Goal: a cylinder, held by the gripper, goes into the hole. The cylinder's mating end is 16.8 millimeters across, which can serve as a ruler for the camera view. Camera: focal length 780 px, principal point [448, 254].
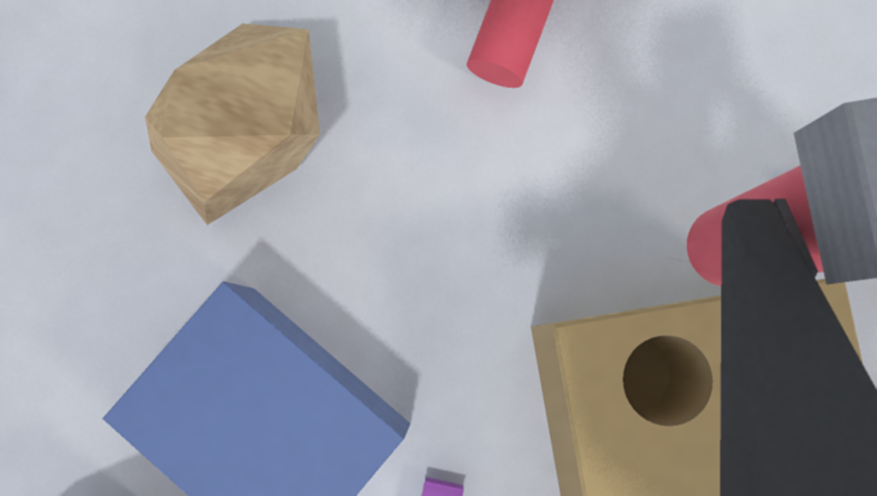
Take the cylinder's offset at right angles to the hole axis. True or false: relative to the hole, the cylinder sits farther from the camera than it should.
True
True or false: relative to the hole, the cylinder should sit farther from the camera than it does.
False
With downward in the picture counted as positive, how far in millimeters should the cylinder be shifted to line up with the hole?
+27.4 mm
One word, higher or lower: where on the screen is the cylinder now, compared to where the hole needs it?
higher
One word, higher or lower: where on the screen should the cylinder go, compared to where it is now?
lower
